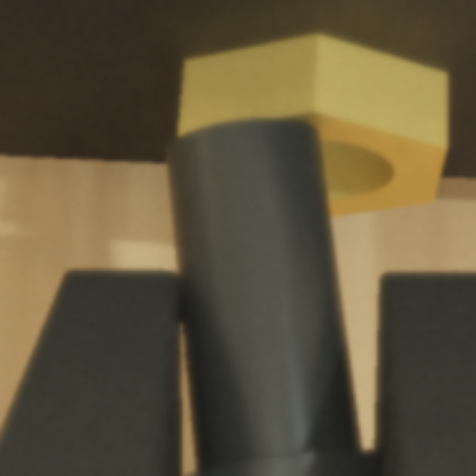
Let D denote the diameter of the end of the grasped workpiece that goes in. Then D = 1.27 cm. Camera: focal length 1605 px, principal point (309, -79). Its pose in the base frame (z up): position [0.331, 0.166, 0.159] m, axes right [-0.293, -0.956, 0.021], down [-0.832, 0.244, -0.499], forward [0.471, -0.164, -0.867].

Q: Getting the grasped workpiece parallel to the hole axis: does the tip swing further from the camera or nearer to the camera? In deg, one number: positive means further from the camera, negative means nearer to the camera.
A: 4.9

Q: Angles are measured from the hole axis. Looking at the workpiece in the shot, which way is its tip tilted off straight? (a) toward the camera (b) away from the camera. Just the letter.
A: a

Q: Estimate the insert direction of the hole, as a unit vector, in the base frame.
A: [0.94, -0.33, 0.00]

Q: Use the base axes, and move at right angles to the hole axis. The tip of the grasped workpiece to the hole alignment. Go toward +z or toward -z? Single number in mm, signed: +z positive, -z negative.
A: -9

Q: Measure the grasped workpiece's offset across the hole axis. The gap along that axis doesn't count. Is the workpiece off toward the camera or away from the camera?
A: toward the camera

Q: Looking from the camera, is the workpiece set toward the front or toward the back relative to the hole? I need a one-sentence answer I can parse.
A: It is set toward the front.

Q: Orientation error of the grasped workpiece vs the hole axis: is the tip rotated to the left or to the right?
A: Left

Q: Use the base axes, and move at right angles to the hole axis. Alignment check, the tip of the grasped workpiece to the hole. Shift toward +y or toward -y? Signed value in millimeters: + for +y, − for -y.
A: -5

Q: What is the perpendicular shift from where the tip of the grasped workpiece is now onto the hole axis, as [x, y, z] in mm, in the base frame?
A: [-1.9, -5.4, -9.0]
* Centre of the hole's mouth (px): (310, 170)
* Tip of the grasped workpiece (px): (243, 143)
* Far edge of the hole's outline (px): (307, 199)
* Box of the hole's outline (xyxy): [227, 138, 394, 199]
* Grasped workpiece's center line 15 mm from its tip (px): (264, 326)
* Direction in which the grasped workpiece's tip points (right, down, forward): [-0.13, -0.90, 0.42]
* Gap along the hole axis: 1 mm
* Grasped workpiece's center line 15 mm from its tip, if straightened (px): (230, 324)
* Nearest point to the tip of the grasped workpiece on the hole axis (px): (310, 185)
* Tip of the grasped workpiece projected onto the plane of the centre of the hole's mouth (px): (244, 127)
